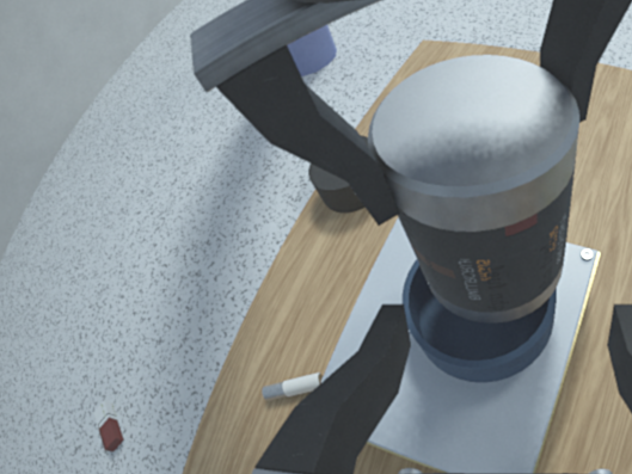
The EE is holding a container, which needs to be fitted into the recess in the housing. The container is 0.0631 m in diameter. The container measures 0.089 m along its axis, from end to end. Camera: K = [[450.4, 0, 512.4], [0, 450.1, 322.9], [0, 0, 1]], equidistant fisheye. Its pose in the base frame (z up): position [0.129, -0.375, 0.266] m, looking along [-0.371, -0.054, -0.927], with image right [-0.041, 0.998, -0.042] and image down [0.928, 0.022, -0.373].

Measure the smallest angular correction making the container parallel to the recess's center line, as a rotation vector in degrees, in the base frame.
[0, 0, 0]
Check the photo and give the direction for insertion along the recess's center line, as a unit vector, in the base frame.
[0.00, 0.00, -1.00]
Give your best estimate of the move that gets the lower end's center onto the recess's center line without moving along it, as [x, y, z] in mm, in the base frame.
[12.1, -7.4, 0.0]
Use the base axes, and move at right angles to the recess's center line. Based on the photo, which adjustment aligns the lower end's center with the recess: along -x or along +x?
+x
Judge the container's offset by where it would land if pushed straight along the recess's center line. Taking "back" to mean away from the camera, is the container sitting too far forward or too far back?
too far back
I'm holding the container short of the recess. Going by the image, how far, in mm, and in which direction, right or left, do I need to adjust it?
10.1 mm, left
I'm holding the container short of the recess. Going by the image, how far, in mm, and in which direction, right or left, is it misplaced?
10.1 mm, right
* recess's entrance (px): (478, 291)
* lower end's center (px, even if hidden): (494, 260)
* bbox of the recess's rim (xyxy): [408, 232, 549, 360]
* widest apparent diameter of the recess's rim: 142 px
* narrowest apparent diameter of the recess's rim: 127 px
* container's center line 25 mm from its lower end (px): (489, 229)
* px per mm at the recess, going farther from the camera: 1.9
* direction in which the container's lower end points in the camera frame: [0.04, 0.37, 0.93]
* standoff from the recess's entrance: 8.4 mm
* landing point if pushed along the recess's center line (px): (495, 269)
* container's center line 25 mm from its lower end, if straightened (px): (489, 229)
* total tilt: 0.1°
